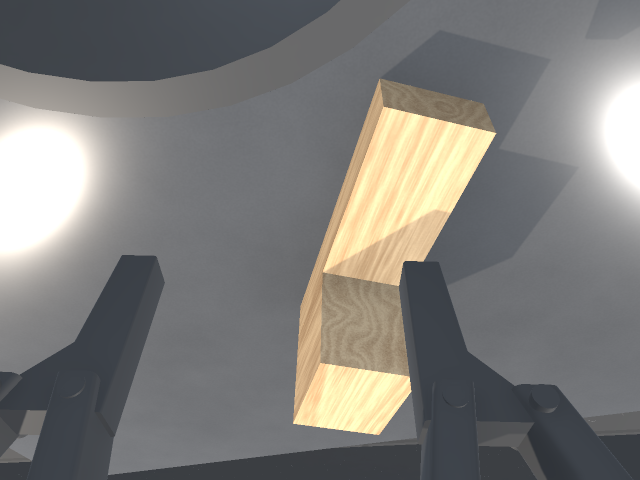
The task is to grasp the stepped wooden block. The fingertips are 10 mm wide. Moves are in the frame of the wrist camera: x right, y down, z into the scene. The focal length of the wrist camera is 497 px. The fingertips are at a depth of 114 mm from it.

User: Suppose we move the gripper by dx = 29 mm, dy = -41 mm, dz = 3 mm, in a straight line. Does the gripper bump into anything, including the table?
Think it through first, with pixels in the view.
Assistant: Path of the gripper's tip: (280, 272) to (406, 98)
Height above the table: 47 mm to 16 mm
Nothing is in the way.
Answer: No

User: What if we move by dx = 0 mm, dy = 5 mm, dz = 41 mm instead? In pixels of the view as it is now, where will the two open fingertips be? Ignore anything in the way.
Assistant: (203, 277) and (379, 281)

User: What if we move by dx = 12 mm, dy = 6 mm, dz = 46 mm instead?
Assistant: (245, 280) and (416, 284)

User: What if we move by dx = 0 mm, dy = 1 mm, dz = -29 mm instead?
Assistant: (105, 287) and (429, 294)

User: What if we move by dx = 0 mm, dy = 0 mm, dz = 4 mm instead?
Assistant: (166, 269) and (398, 274)
